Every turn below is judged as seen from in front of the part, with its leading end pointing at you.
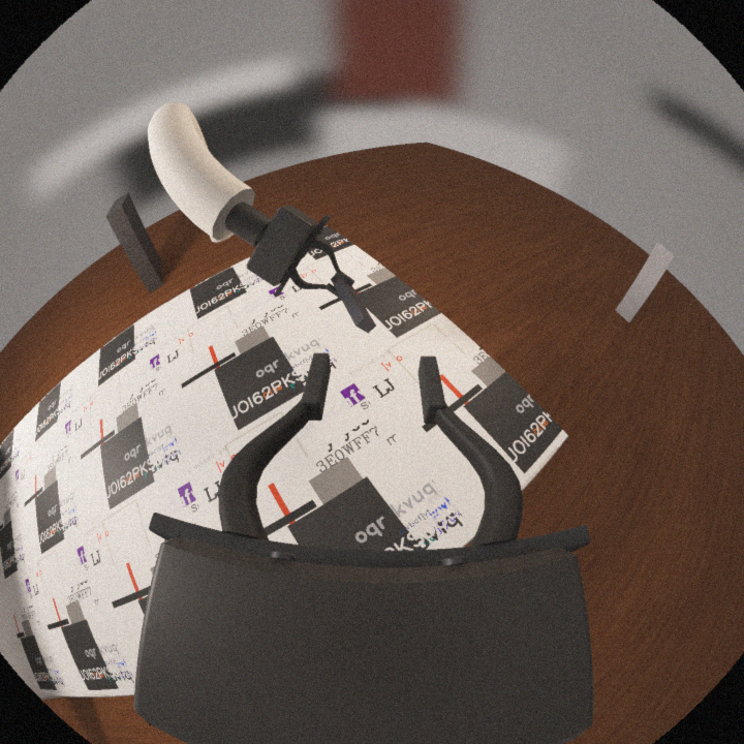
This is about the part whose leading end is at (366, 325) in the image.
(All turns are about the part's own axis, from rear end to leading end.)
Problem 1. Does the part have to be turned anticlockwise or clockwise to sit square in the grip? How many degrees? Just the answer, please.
Anticlockwise, 10 degrees
